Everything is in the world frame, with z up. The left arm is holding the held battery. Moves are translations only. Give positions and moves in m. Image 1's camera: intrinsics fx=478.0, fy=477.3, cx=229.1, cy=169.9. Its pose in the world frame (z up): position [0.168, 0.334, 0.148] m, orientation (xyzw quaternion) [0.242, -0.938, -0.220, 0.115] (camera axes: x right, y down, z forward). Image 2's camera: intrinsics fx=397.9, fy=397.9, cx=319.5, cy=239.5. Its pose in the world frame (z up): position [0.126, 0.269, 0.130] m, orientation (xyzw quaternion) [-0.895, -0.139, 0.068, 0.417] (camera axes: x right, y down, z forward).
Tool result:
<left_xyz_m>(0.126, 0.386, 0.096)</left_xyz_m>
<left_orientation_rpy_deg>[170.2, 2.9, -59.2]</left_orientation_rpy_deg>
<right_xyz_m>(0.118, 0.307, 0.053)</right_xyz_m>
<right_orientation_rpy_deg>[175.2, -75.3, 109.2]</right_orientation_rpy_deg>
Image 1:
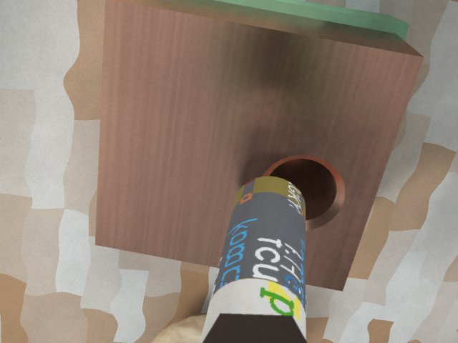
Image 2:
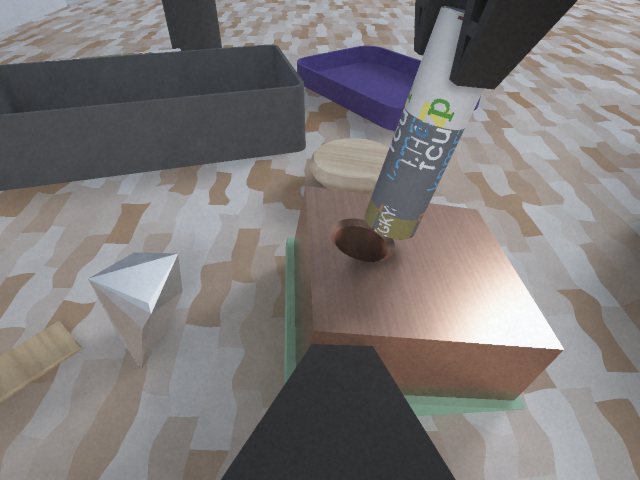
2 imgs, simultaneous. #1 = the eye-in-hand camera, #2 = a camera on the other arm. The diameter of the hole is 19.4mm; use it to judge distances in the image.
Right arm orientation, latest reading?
[175.2, -75.3, 109.2]

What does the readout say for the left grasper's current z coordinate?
0.096

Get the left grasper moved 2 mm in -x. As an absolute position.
(0.124, 0.386, 0.096)
